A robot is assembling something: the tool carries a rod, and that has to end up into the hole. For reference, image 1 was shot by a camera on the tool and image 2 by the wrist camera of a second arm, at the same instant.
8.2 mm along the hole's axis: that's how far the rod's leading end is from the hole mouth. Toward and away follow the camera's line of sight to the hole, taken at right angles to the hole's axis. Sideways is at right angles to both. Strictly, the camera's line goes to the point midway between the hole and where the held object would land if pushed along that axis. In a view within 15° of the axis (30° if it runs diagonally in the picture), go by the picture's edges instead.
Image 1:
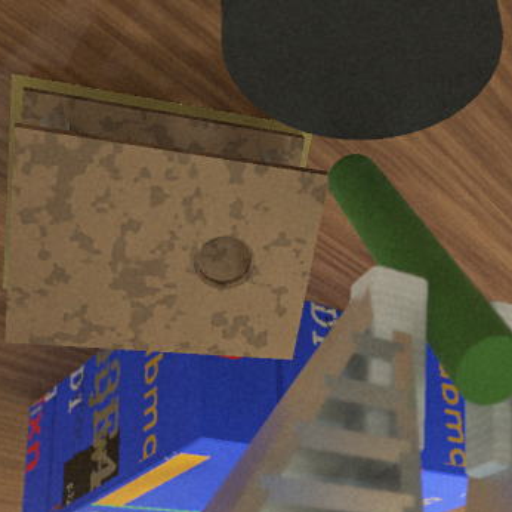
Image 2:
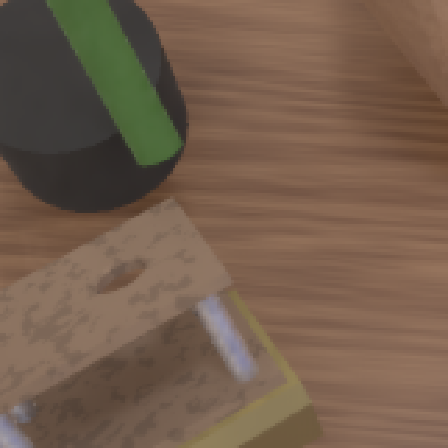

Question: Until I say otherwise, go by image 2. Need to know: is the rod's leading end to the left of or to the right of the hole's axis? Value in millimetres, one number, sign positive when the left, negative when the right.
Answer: -17.9
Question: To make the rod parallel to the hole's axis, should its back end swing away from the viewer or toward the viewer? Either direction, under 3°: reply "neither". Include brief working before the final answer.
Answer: Leading end at (160, 152)
30 mm back along its center line: (82, 10)
If it were straight, that would be at (82, 10)
The difference has a component of 0.0 px toward the viewer
At about 1.45 px/mm, that's 0.0 / 1.45 = 0.0 mm
Its back end leans asin(0.0 / 30) = 0° that way
Final answer: neither
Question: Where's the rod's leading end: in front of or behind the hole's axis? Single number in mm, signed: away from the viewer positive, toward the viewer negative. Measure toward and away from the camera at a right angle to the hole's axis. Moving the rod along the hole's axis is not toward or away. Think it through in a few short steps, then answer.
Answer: Image 2: leading end at (160, 152), hole at (119, 274)
Image 1: leading end at (354, 180), hole at (225, 262)
Let g be the gap along the axis, d the offset away from image 2's camera, and s the offset to the right in image 2
s ≈ 17.9 mm
In image 2 it looks 16.3 mm out along the axis: 0.91 g + 0.42 d - 0.02 s = 16.3
In image 1 it looks -8.1 mm out along the axis: 0.42 g - 0.83 d + 0.37 s = -8.1
Solving: g = 8.2 mm, d = 21.9 mm
Final answer: 21.9
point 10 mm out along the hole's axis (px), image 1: (232, 285)
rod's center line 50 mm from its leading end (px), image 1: (446, 307)
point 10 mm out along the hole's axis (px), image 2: (91, 229)
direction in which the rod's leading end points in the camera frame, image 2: [0.33, 0.75, 0.57]
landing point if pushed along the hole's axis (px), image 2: (179, 187)
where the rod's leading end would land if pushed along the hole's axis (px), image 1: (343, 165)
